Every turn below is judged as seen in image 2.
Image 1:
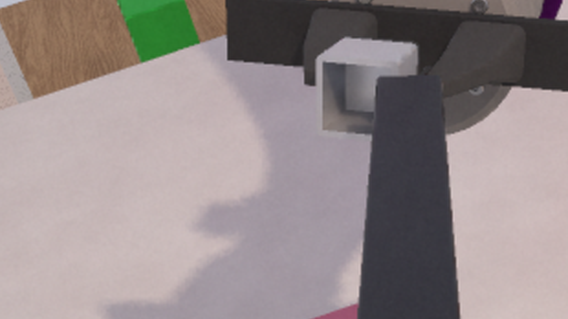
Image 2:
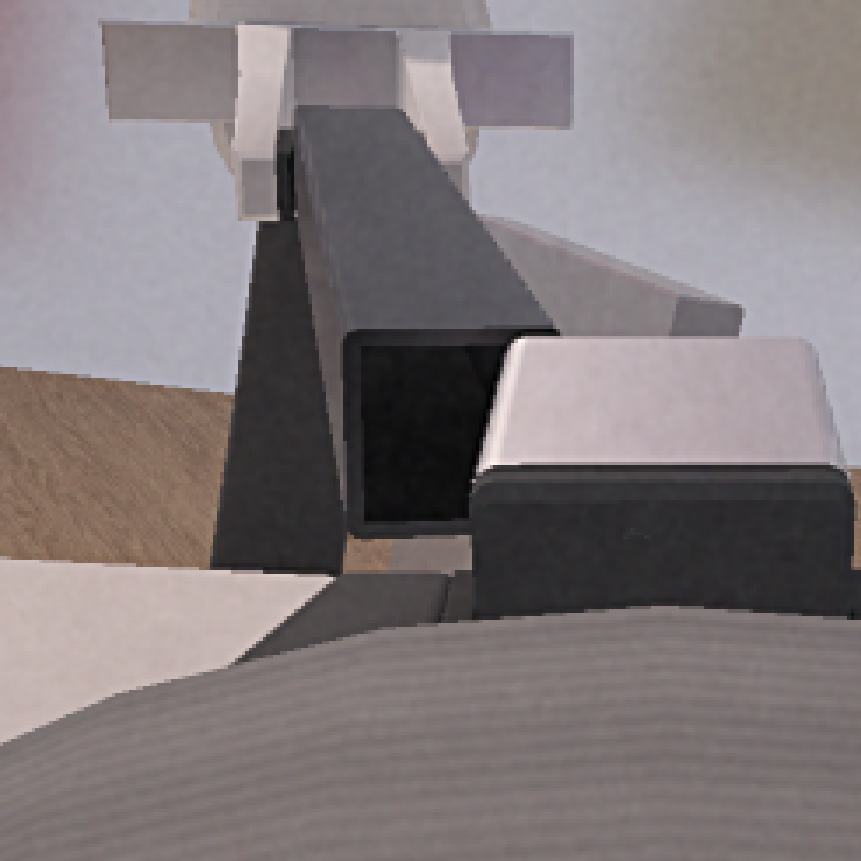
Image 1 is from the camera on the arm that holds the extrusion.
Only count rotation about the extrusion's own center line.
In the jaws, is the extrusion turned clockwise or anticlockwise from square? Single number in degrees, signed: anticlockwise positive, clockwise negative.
0
